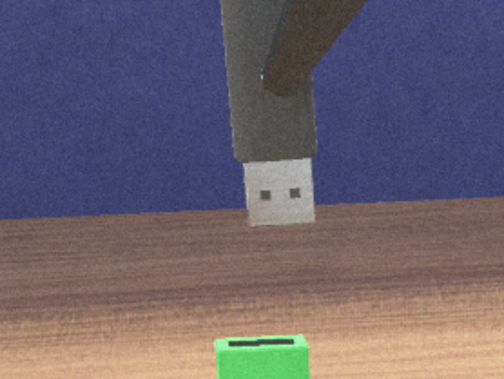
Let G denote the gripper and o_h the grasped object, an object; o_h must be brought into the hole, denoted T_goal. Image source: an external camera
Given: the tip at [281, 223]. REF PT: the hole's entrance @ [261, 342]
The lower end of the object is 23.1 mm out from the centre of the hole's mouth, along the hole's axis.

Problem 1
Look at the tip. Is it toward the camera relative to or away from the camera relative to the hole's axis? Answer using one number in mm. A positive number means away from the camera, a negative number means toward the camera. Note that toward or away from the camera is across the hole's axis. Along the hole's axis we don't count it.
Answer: -3
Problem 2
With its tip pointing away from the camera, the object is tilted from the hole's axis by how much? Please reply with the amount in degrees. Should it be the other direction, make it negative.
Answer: +1
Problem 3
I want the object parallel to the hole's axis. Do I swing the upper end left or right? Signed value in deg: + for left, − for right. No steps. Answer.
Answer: -3
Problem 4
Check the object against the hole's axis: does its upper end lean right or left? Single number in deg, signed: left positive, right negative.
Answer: +3
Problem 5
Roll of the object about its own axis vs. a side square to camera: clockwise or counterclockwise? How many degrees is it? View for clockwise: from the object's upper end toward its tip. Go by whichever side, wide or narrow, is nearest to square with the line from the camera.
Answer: Counterclockwise, 4°
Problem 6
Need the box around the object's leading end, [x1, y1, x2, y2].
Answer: [247, 218, 315, 228]
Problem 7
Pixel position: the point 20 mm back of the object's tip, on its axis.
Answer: [272, 112]
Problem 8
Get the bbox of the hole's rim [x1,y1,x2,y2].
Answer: [227, 337, 295, 347]
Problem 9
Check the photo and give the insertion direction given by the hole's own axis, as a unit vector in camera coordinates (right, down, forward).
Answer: [-0.01, 0.95, 0.30]
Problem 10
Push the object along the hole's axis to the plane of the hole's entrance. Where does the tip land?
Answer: [286, 345]
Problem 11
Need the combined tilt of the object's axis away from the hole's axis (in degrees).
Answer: 3°
